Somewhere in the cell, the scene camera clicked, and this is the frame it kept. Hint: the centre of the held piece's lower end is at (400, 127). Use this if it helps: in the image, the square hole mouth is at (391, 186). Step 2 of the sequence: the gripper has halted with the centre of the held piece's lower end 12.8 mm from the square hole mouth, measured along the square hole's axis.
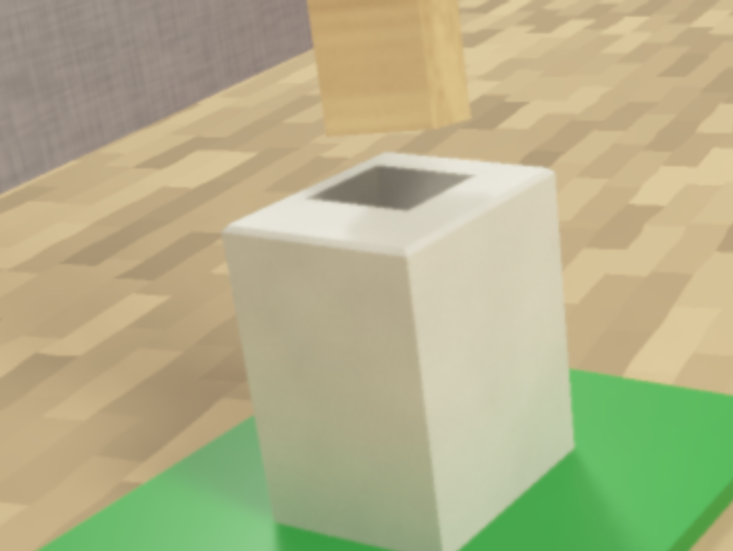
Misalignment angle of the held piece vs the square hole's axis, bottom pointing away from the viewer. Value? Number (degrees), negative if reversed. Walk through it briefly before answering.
Bottom at (400, 127)
20 mm back along its center line: (387, 22)
If it were straight, that would be at (388, 23)
The difference has a component of 3.5 px away from the viewer
At about 0.98 px/mm, that's 3.5 / 0.98 = 3.6 mm
Its upper end leans asin(3.6 / 20) = 10° that way, so its bottom points toward the viewer
Answer: -10
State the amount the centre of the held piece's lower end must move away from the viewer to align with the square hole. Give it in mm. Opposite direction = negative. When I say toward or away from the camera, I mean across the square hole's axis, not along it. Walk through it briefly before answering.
Bottom at (400, 127), square hole at (391, 186)
Gap along the axis ≈ 12.8 mm
Pushed straight in, it lands at (408, 190)
Its miss has a component of 5.2 px toward the viewer
Scale that way ≈ 1.41 px/mm
Offset = 5.2 / 1.41 = 3.7 mm
Answer: 3.7
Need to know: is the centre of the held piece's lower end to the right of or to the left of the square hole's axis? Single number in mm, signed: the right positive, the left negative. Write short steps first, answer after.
Bottom at (400, 127), square hole at (391, 186)
Gap along the axis ≈ 12.8 mm
Pushed straight in, it lands at (408, 190)
Its miss has a component of 15.8 px to the right
Scale that way ≈ 4.94 px/mm
Offset = 15.8 / 4.94 = 3.2 mm
Answer: 3.2
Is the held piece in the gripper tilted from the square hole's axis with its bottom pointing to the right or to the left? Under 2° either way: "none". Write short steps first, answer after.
Bottom at (400, 127)
20 mm back along its center line: (387, 22)
If it were straight, that would be at (388, 23)
The difference has a component of 0.8 px to the left
At about 5.21 px/mm, that's 0.8 / 5.21 = 0.2 mm
Its upper end leans asin(0.2 / 20) = 1° that way, so its bottom points to the right
Answer: none
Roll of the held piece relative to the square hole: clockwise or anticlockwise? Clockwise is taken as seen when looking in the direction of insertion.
Anticlockwise
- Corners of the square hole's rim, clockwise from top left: (304, 199), (376, 164), (476, 175), (407, 211)
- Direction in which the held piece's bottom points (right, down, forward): [0.09, 0.95, 0.31]
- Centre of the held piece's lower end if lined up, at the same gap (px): (383, 124)
